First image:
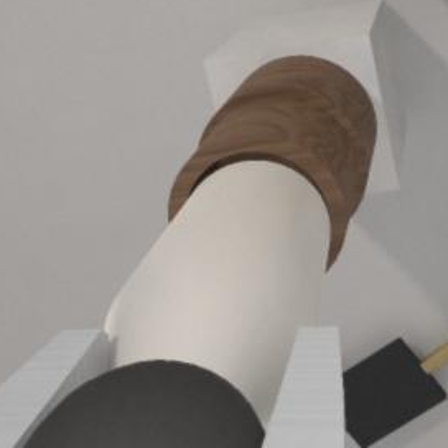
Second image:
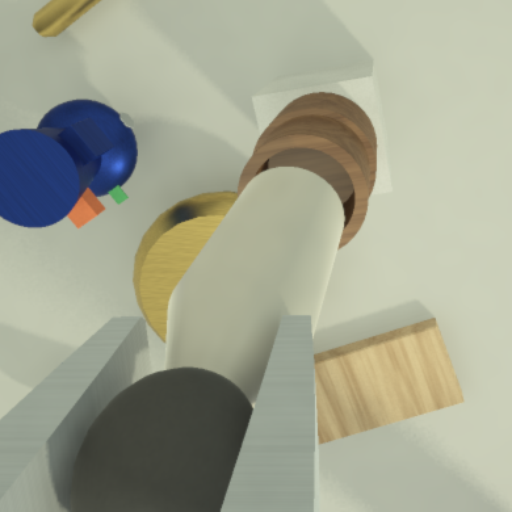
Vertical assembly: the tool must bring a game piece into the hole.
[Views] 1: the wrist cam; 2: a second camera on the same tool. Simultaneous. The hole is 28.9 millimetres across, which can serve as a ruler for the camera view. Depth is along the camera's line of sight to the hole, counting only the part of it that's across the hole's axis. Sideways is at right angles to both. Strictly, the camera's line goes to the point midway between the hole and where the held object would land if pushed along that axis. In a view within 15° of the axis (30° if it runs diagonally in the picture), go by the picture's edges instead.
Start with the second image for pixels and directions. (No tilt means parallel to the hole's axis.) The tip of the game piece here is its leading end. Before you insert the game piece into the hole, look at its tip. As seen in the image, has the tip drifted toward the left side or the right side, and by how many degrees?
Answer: The right side, 2 degrees
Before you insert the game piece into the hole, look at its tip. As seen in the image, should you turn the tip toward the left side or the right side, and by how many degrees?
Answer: The left side, 2 degrees
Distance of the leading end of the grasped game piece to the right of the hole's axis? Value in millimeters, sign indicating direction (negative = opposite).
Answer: -1.1
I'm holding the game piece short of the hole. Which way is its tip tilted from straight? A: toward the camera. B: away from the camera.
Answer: A
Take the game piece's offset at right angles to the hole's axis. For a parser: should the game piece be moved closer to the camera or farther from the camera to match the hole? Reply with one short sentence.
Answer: It should be moved closer to the camera.
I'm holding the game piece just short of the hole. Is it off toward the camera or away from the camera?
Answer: It's off away from the camera.
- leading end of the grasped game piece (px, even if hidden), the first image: (256, 230)
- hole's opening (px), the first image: (257, 218)
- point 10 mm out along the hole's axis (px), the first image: (245, 242)
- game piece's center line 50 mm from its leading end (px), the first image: (196, 373)
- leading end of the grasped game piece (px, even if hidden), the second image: (291, 214)
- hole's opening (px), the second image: (302, 198)
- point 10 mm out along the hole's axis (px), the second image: (297, 211)
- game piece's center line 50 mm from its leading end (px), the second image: (227, 351)
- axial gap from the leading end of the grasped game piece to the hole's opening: 8.3 mm
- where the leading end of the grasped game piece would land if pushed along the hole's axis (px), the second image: (296, 203)
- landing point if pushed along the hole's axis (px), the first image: (266, 211)
